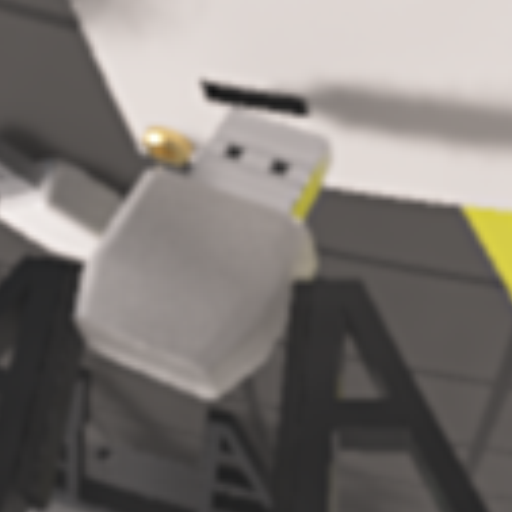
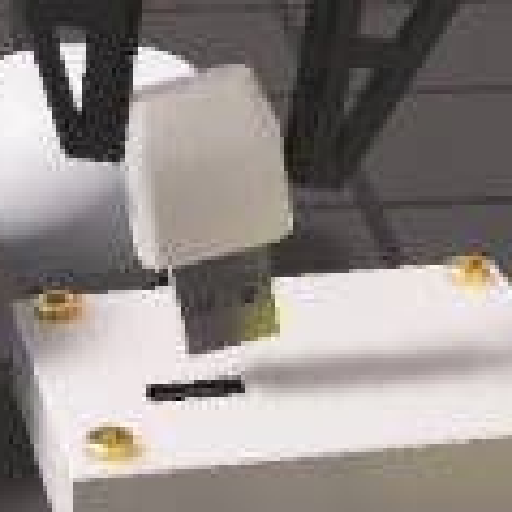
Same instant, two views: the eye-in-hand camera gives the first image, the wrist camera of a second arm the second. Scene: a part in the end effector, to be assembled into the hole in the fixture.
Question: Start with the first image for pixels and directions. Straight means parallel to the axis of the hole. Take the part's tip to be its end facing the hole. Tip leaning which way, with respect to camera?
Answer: Away from the camera.
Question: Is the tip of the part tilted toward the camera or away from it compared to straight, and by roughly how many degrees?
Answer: Away from the camera, 3.9°
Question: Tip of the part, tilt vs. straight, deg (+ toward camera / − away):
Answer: -3.9°
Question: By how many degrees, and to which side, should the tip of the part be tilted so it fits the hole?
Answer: 11.3° to the left
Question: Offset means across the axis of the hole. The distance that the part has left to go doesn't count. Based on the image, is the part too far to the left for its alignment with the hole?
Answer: No
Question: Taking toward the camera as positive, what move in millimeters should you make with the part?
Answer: -3.6 mm
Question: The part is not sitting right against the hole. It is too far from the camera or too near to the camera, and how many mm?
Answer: Too near to the camera, by 3.6 mm.
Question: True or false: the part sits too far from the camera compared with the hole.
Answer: False
